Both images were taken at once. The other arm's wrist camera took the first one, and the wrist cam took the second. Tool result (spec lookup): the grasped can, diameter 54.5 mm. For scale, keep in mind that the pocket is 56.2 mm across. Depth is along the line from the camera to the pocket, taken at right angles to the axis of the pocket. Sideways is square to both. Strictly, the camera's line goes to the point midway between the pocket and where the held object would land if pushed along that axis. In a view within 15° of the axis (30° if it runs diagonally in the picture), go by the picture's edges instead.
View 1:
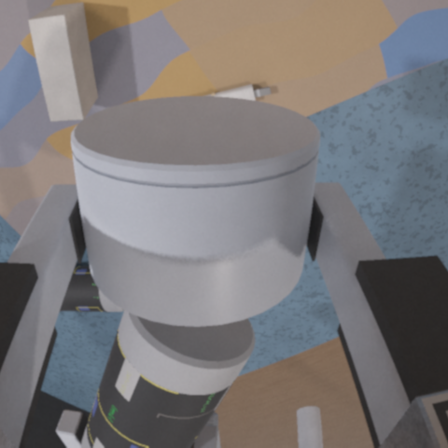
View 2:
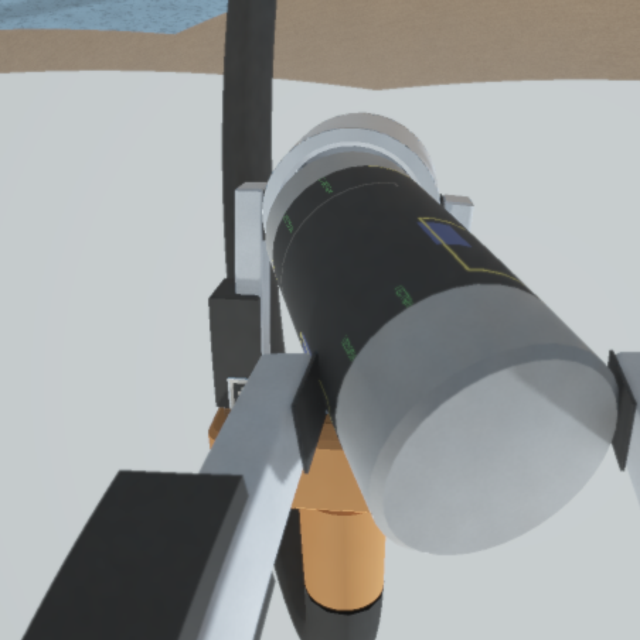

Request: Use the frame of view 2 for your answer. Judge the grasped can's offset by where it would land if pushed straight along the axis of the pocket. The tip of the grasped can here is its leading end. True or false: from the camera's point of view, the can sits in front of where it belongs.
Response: True
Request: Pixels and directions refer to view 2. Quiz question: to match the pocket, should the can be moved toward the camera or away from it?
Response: Away from it
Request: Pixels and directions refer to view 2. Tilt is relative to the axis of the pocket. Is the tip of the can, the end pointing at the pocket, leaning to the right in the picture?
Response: No
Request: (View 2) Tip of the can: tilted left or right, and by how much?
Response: Left by 21°
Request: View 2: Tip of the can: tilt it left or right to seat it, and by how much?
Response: Right by 21°
